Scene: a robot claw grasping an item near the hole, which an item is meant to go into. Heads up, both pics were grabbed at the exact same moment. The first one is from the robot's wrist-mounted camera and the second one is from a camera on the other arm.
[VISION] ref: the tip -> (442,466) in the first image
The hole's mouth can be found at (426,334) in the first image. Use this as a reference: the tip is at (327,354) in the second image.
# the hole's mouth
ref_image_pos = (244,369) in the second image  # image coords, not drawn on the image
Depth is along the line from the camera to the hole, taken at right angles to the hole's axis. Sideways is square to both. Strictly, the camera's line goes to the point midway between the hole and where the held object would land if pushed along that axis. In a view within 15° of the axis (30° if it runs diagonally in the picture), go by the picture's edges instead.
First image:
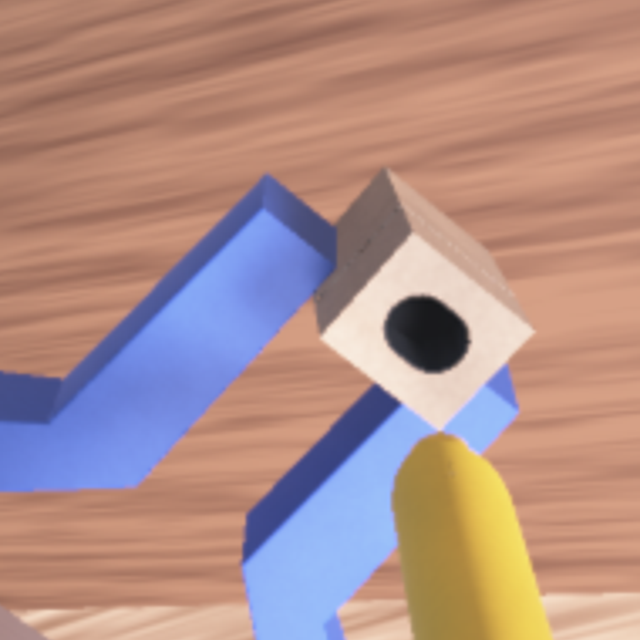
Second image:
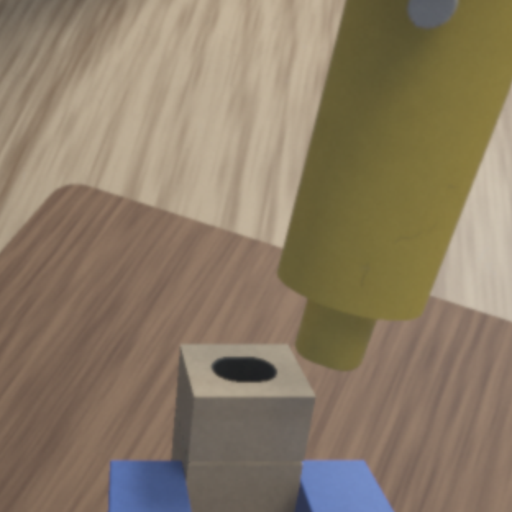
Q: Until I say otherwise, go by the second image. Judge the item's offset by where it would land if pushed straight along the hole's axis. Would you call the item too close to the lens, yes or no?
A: Yes
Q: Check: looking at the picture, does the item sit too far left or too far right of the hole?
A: Too far right
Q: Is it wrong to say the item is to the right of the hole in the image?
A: No
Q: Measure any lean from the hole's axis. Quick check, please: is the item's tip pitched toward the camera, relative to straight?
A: No
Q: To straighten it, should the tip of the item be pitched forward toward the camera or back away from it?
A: The tip should be pitched forward toward the camera.
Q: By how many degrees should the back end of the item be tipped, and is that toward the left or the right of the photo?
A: 5°, toward the left.
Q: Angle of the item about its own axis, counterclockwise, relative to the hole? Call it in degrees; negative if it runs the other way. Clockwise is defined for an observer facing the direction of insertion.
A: -30
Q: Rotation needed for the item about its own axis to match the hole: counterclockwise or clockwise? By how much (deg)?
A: counterclockwise, 30°
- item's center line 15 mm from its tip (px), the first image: (467,575)
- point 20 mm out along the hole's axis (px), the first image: (463,431)
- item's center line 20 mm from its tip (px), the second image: (387,164)
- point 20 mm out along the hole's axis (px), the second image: (266,196)
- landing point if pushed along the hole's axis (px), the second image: (318,400)
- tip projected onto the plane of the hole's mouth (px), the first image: (433,438)
